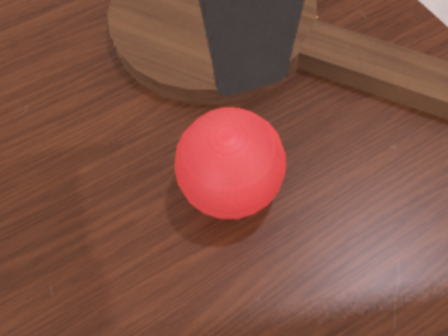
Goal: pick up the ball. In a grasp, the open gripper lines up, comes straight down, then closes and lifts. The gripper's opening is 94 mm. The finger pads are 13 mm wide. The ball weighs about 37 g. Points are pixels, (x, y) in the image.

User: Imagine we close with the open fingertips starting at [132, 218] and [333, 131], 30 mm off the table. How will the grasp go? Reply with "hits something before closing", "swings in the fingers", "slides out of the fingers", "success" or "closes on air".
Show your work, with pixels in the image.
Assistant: Way in: clear.
The fingers overlap it by 19 mm from their tips.
Width at the pads: 46 mm
Once gripped, the pads press on it about 15° from head-on.
Weight: about 37 g
Center of mass: [230, 162], 8 mm horizontally from the middle of where it's gripped
The pads can hold that.
Answer: success
